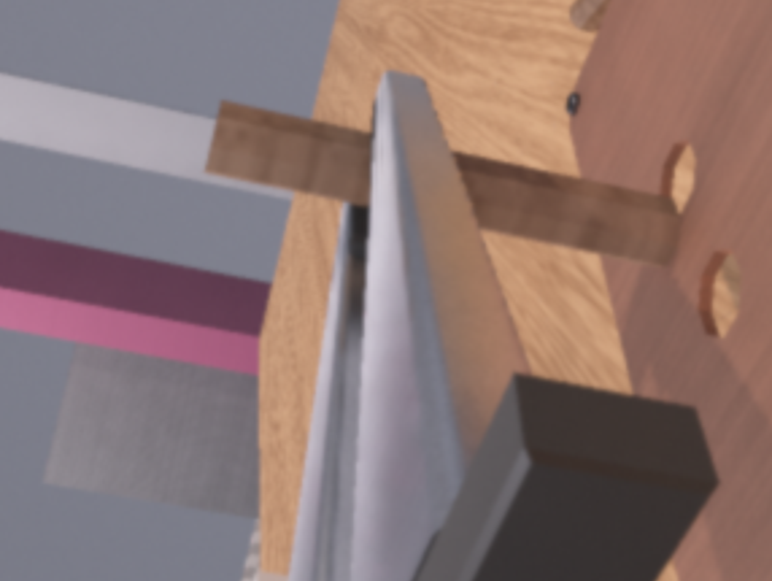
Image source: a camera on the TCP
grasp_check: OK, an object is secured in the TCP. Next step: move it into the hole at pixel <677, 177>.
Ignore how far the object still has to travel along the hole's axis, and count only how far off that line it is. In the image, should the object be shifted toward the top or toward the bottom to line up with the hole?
Toward the top

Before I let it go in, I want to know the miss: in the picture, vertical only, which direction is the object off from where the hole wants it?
Down
